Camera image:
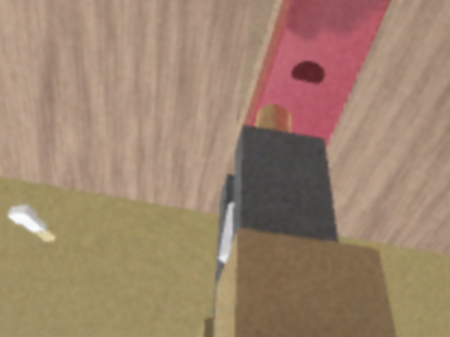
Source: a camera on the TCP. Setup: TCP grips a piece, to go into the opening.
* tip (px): (274, 116)
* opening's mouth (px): (308, 74)
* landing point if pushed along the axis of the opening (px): (275, 67)

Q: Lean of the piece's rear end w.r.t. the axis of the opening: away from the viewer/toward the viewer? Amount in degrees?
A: toward, 3°

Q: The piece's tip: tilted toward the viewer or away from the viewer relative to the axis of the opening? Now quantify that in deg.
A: away, 3°

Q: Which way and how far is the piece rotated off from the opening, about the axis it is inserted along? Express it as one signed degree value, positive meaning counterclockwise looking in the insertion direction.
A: -30°

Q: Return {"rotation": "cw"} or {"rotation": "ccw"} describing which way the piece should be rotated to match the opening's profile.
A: {"rotation": "ccw"}
